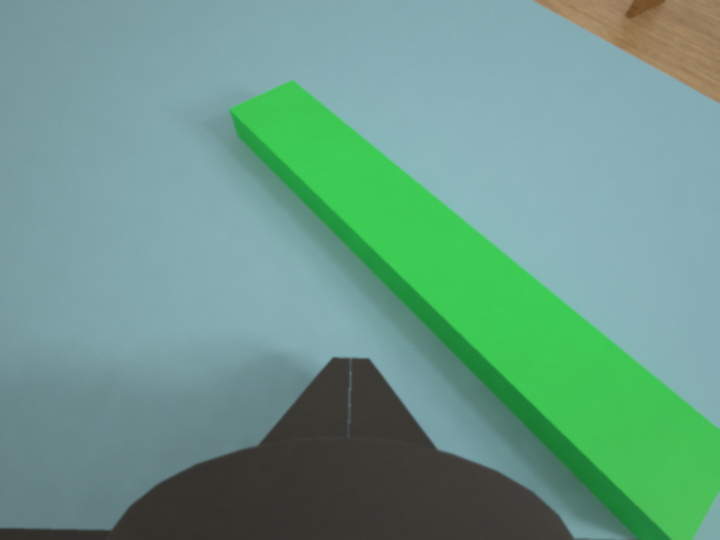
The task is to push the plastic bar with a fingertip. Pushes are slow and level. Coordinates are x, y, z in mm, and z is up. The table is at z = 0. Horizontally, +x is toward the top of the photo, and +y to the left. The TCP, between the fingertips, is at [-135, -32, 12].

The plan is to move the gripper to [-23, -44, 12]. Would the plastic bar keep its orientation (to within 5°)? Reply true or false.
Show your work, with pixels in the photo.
The push goes from [350, 375] to [378, 139].
In the photo, it goes mostly up.
The center of mass is at [420, 248]. Projected to the push's height, it's at [421, 244].
The push's line passes left of the center of mass.
Pushing up, left of the center of mass, turns it clockwise.
Answer: false

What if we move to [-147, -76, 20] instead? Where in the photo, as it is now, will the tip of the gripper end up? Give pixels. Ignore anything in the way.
[499, 407]
